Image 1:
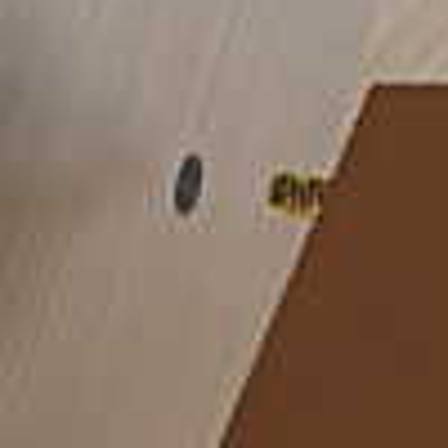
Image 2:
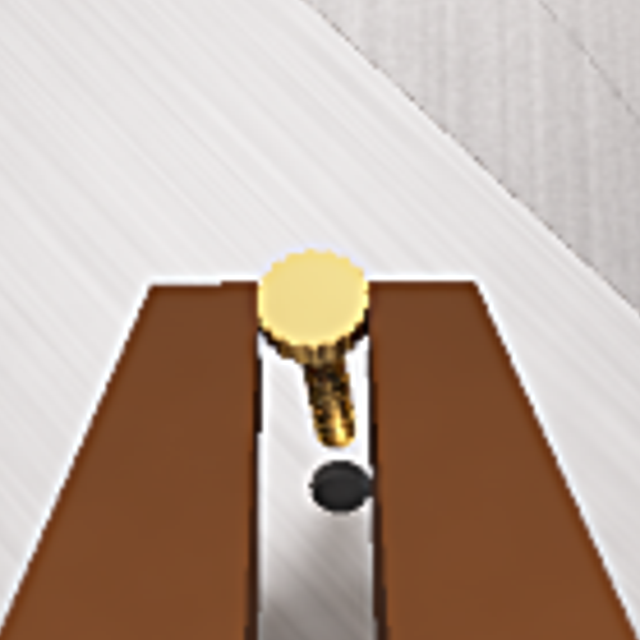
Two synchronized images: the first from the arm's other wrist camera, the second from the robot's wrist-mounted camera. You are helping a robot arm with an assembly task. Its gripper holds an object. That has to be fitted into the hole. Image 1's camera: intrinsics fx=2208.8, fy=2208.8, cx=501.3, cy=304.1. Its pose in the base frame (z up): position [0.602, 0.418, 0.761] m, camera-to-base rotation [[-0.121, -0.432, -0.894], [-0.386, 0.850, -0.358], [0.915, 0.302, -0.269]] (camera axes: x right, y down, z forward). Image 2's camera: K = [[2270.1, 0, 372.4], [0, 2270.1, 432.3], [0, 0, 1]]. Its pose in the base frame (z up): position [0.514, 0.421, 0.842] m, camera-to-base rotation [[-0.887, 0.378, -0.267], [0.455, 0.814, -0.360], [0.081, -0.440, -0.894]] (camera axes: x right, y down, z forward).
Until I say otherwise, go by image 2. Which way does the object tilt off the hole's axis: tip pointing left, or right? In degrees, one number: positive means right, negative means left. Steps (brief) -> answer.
Tip at (336, 431)
10 mm back along its center line: (322, 353)
If it were straight, that would be at (337, 351)
The difference has a component of 14.7 px left
At about 15.72 px/mm, that's 14.7 / 15.72 = 0.9 mm
Its tail end leans asin(0.9 / 10) = 5° that way, so its tip points right
Final answer: 5
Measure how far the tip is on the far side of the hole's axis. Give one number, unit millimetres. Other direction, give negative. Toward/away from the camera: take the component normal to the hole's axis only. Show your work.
Image 2: tip at (336, 431), hole at (340, 486)
Image 1: tip at (276, 192), hole at (188, 184)
Let g be the gap along the axis, d the offset away from image 2's camera, and s the offset to the right in image 2
s ≈ -0.3 mm
In image 2 it looks 3.7 mm out along the axis: 0.49 g + 0.87 d = 3.7
In image 1 it looks 5.7 mm out along the axis: 0.92 g + 0.31 d + 0.24 s = 5.7
Solving: g = 6.0 mm, d = 0.9 mm
Final answer: 0.9
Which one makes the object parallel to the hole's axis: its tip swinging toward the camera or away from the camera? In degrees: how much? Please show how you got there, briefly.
Tip at (336, 431)
10 mm back along its center line: (322, 353)
If it were straight, that would be at (337, 351)
The difference has a component of 1.9 px toward the camera
At about 13.26 px/mm, that's 1.9 / 13.26 = 0.1 mm
Its tail end leans asin(0.1 / 10) = 1° that way, so its tip points away from the camera
Final answer: toward, 1 degree
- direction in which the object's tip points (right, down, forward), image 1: [-0.94, -0.14, 0.32]
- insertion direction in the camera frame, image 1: [-0.94, -0.21, 0.25]
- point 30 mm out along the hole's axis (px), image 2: (343, 234)
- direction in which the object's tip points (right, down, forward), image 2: [0.08, 0.49, 0.87]
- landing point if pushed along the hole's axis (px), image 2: (336, 475)
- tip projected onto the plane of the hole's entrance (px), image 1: (193, 174)
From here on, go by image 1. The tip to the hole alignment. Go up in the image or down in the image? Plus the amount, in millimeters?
down, 0.8 mm
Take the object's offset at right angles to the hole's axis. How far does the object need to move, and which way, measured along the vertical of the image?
0.8 mm toward the bottom
